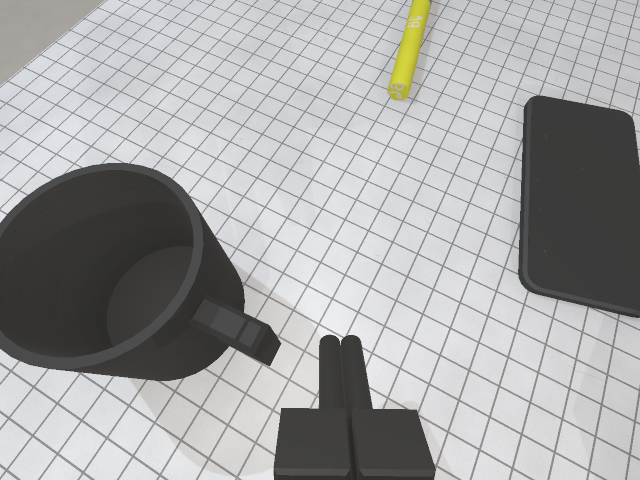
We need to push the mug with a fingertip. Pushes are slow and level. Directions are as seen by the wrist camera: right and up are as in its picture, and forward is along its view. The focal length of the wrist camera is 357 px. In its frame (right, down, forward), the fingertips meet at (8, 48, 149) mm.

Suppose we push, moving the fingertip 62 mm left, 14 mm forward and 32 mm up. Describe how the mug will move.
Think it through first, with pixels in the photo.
The push goes from (339, 354) to (201, 274).
In the photo, it goes mostly left.
The center of mass is at (159, 295). Projected to the push's height, it's at (148, 287).
The push's line passes above the center of mass.
Pushing left, above the center of mass, turns it counterclockwise.
Answer: It slides, and turns counterclockwise by about 10° (seen from above).
